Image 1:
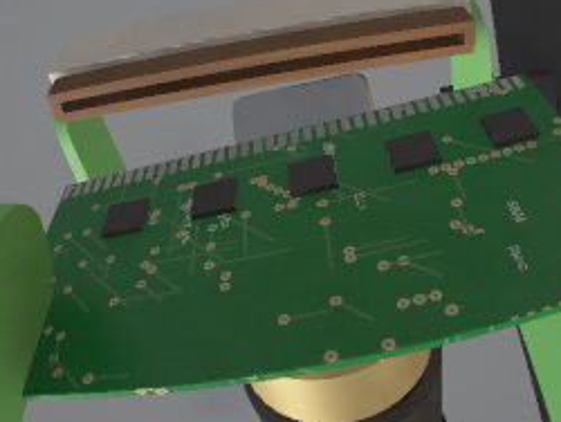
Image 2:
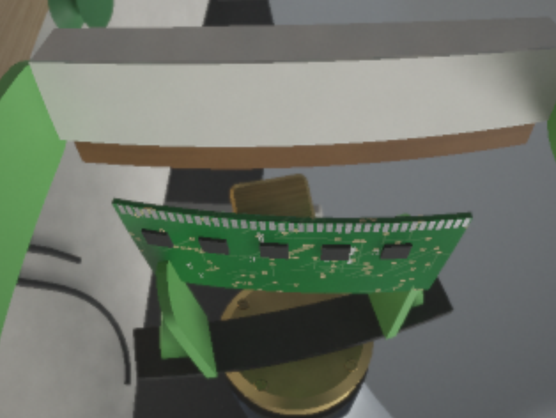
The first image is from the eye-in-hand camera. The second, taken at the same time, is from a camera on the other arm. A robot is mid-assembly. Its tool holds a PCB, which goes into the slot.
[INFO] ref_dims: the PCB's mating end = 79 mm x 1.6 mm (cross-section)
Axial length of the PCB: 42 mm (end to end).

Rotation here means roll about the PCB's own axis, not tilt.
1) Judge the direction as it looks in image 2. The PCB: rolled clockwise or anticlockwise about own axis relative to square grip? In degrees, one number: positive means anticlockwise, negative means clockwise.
-16

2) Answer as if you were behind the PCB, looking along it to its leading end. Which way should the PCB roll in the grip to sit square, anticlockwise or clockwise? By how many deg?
Clockwise, 16°

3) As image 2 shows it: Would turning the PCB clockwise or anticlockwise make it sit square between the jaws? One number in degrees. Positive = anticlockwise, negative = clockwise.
16
